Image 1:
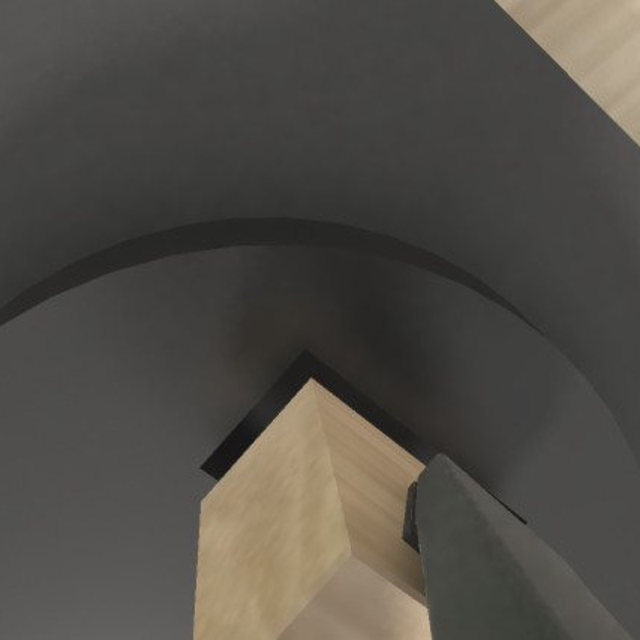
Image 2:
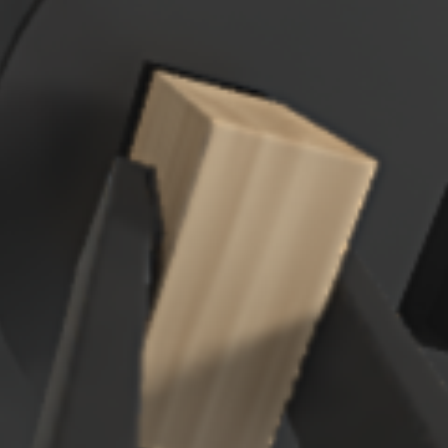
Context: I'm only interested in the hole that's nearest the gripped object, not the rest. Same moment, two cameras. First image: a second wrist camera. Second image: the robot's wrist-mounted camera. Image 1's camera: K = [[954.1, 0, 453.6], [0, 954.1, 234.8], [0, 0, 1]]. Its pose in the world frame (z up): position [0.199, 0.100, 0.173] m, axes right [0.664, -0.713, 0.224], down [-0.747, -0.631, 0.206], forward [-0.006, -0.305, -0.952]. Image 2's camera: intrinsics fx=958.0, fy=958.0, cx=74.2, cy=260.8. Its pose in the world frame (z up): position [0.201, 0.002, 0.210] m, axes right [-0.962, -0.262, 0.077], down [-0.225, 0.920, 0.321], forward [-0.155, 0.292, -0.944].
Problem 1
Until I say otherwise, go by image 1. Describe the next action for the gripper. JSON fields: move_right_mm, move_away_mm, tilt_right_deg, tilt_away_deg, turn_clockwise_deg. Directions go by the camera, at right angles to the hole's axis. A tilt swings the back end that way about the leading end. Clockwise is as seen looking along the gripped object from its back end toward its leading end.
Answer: {"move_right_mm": 0.1, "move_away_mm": 0.0, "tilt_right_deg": 0, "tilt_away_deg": 0, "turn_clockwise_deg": 0}
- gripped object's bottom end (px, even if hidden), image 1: [380, 529]
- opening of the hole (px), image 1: [371, 496]
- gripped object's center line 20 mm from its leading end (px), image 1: [405, 609]
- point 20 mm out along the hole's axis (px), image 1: [392, 565]
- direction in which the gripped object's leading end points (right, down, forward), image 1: [-0.22, -0.21, 0.95]
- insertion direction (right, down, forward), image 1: [-0.22, -0.21, 0.95]
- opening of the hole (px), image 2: [168, 200]
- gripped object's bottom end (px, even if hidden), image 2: [178, 215]
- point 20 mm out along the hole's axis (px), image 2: [188, 231]
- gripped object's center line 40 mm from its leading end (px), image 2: [229, 294]
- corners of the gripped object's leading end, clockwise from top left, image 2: [157, 74], [275, 106], [196, 342], [85, 317]
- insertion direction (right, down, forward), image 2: [-0.08, -0.32, 0.94]
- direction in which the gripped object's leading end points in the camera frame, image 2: [-0.08, -0.32, 0.94]
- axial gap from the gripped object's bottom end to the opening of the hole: 10.0 mm
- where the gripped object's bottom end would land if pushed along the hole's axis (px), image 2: [168, 200]
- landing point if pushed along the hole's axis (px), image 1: [371, 496]
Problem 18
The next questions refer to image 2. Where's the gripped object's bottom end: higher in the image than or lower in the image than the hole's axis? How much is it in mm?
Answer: 0.0 mm
